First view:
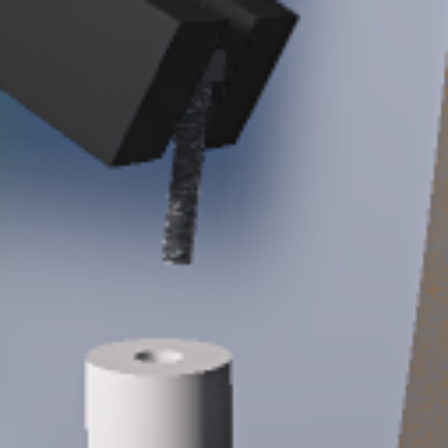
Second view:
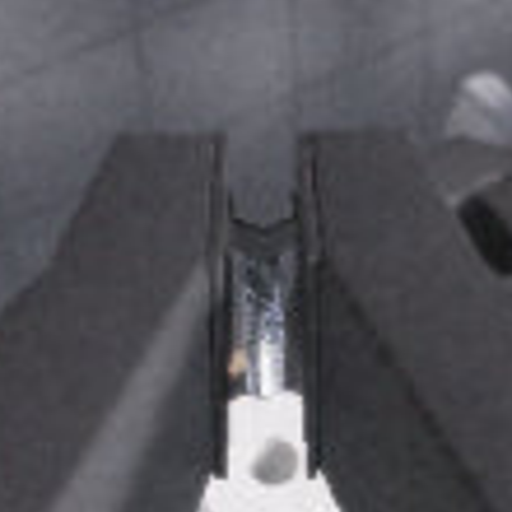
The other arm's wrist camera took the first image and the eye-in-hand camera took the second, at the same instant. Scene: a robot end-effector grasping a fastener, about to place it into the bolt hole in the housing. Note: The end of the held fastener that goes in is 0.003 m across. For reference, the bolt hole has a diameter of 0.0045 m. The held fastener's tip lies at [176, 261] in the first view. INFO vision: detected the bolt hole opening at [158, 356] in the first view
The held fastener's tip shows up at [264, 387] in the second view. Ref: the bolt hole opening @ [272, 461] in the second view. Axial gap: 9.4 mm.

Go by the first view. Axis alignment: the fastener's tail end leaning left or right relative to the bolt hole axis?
Right
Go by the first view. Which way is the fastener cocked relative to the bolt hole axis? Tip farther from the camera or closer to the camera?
Farther
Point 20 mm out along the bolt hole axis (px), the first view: [156, 148]
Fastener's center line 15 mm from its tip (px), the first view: [193, 104]
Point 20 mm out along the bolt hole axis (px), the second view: [271, 333]
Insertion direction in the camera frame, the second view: [0.02, 0.64, 0.77]
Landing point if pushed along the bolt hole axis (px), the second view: [265, 443]
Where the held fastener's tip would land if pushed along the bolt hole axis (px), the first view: [177, 357]
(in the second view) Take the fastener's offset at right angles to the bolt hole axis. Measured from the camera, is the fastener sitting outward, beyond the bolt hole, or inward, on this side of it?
Outward
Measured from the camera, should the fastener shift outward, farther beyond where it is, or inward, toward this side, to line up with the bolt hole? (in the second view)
Inward
